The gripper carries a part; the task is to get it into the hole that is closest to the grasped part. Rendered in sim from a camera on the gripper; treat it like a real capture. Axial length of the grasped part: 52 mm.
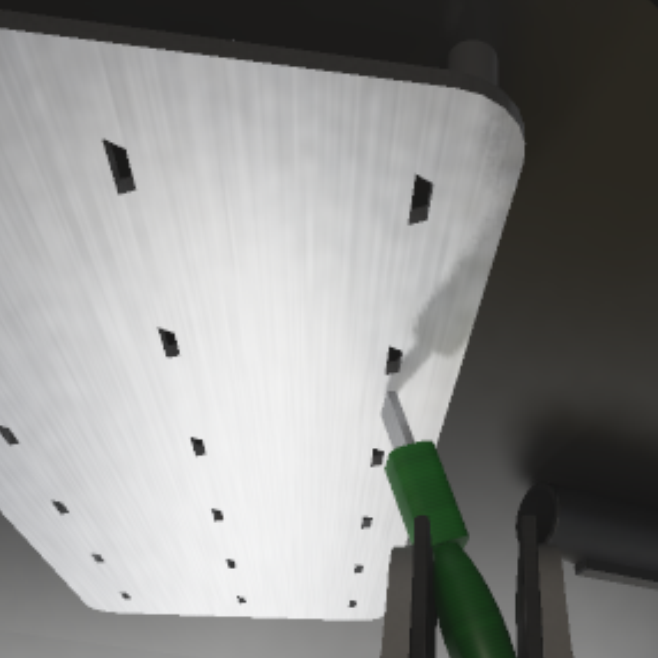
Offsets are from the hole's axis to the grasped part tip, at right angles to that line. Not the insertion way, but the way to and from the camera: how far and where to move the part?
10 mm closer to the camera
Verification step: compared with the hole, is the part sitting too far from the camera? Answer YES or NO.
YES
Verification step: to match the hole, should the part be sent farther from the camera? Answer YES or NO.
NO
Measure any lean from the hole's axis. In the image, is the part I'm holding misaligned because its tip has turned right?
No
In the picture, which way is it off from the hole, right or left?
left
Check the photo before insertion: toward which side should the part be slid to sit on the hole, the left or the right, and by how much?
The right, 1 mm
